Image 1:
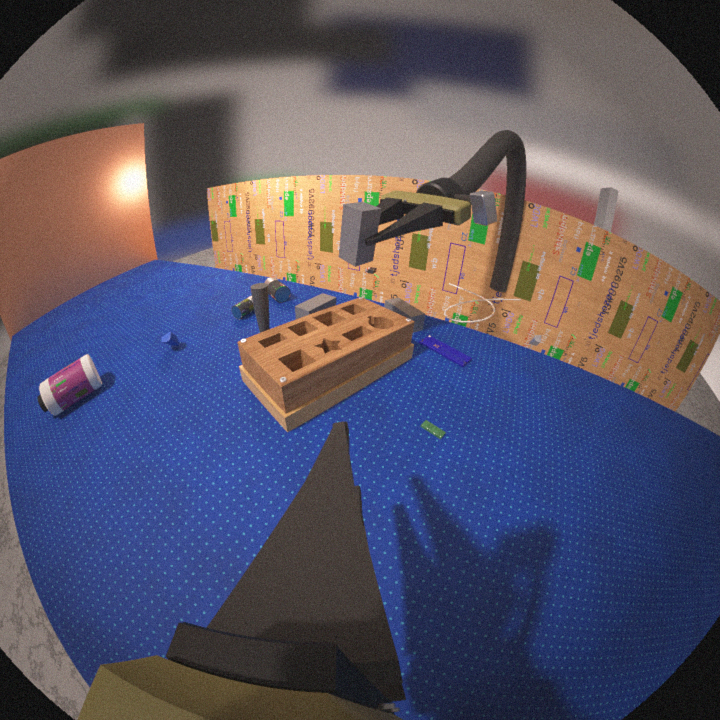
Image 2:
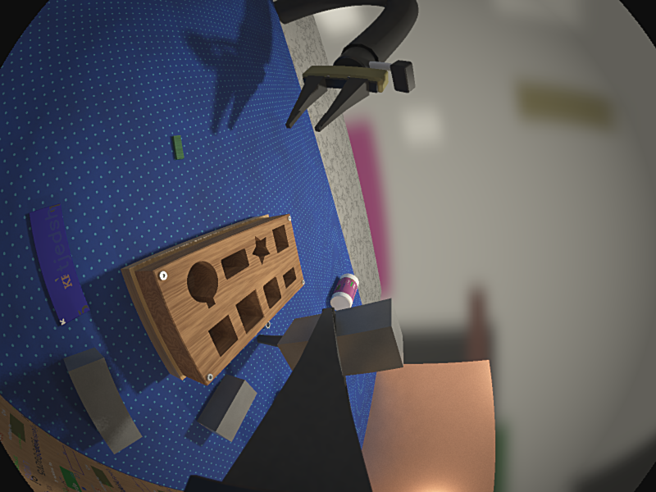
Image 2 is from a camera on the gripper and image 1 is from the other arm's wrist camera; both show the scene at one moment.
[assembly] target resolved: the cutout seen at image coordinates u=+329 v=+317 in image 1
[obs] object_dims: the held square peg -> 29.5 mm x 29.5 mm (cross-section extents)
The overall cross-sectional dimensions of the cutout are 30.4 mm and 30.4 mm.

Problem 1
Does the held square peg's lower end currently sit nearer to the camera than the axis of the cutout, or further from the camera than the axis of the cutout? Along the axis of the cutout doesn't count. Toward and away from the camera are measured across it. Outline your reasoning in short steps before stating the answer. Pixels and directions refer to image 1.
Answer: Image 1: tip at (355, 259), cutout at (329, 317)
Image 2: tip at (295, 348), cutout at (251, 311)
Let g be the gap along the axis, d the offset away from image 1's camera, and s the offset to the right in image 1
s ≈ 29.3 mm
In image 1 it looks 71.6 mm out along the axis: 0.89 g + 0.45 d - 0.02 s = 71.6
In image 2 it looks 22.7 mm across the axis (down is positive): 0.99 d - 0.15 s = 22.7
Solving: g = 67.3 mm, d = 27.4 mm
Answer: further
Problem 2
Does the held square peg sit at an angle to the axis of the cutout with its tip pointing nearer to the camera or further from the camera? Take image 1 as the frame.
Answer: further
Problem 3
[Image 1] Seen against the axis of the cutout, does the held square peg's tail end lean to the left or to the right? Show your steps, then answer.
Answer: Tip at (355, 259)
50 mm back along its center line: (360, 220)
If it were straight, that would be at (357, 218)
The difference has a component of 2.6 px to the right
At about 0.89 px/mm, that's 2.6 / 0.89 = 2.9 mm
Its tail end leans asin(2.9 / 50) = 3° that way, so its tip points to the left
Answer: right
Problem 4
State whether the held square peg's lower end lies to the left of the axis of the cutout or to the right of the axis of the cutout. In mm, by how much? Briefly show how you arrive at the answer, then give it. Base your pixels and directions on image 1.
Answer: Tip at (355, 259), cutout at (329, 317)
Gap along the axis ≈ 67.1 mm
Pushed straight in, it lands at (353, 308)
Its miss has a component of 23.3 px to the right
Scale that way ≈ 0.8 px/mm
Offset = 23.3 / 0.8 = 29.1 mm
Answer: right, 29.1 mm
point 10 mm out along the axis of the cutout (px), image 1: (329, 310)
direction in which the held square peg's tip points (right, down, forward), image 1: [-0.09, 0.66, 0.74]
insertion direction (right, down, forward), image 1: [-0.03, 0.80, 0.59]
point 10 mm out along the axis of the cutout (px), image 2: (259, 312)
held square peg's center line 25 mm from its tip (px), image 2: (330, 344)
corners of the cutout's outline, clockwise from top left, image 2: (236, 305), (255, 289), (264, 317), (246, 334)
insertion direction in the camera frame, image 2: [-0.94, 0.06, 0.34]
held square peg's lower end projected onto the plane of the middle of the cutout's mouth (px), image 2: (224, 336)
